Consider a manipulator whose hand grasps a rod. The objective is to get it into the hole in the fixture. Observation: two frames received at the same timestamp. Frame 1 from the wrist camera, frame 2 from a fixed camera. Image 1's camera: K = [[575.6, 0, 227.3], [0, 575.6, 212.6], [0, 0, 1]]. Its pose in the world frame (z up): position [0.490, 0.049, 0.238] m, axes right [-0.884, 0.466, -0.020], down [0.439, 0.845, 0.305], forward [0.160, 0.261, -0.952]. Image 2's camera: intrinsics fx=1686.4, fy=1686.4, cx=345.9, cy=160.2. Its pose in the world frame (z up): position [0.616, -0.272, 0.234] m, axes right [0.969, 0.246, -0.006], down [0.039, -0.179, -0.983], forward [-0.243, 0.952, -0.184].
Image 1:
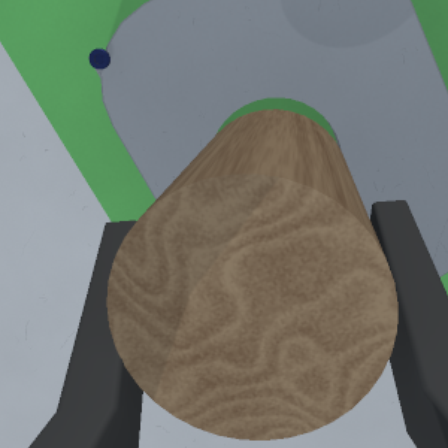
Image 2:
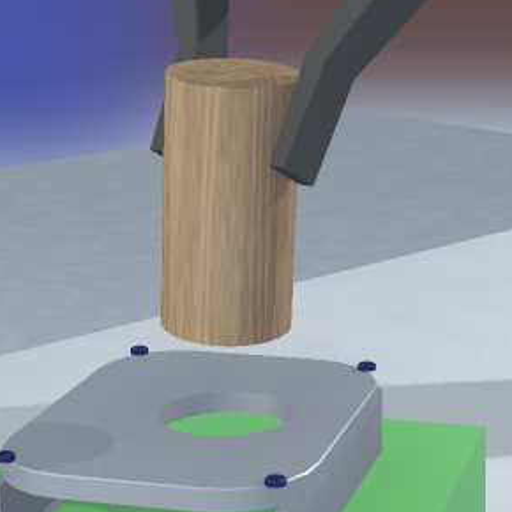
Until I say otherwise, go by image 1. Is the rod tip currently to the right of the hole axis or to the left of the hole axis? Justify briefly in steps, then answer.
Tip at (272, 185), hole at (275, 165)
Gap along the axis ≈ 22.1 mm
Pushed straight in, it lands at (267, 160)
Its miss has a component of 8.0 px to the left
Scale that way ≈ 4.28 px/mm
Offset = 8.0 / 4.28 = 1.9 mm
Final answer: left
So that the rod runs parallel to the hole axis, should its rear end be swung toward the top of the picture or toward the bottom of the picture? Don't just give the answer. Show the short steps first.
Tip at (272, 185)
50 mm back along its center line: (253, 286)
If it were straight, that would be at (295, 298)
The difference has a component of 10.8 px toward the top of the picture
At about 7.98 px/mm, that's 10.8 / 7.98 = 1.4 mm
Its rear end leans asin(1.4 / 50) = 2° that way, so its tip points toward the bottom of the picture
Final answer: down
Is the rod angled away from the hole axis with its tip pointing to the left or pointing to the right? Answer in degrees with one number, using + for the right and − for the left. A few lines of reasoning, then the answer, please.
Tip at (272, 185)
50 mm back along its center line: (253, 286)
If it were straight, that would be at (295, 298)
The difference has a component of 42.2 px to the left
At about 8.77 px/mm, that's 42.2 / 8.77 = 4.8 mm
Its rear end leans asin(4.8 / 50) = 6° that way, so its tip points to the right
Final answer: +6
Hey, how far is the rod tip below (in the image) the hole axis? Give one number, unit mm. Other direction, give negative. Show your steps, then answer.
Tip at (272, 185), hole at (275, 165)
Gap along the axis ≈ 22.1 mm
Pushed straight in, it lands at (267, 160)
Its miss has a component of 4.5 px toward the top of the picture
Scale that way ≈ 4.19 px/mm
Offset = 4.5 / 4.19 = 1.1 mm
Final answer: -1.1
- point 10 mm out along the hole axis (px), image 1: (277, 175)
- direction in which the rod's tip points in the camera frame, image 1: [0.12, -0.28, 0.95]
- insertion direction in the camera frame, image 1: [0.02, -0.31, 0.95]
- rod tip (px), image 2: (226, 322)
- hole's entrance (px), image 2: (225, 412)
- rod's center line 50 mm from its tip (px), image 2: (232, 107)
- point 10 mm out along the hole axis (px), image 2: (225, 370)
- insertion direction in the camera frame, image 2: [0.01, 0.98, 0.18]
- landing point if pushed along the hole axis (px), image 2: (228, 415)
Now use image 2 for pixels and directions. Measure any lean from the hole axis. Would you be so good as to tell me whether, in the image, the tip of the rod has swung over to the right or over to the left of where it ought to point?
It has swung 3° over to the left.
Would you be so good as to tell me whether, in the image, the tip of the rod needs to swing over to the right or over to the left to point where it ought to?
It needs to swing 3° over to the right.
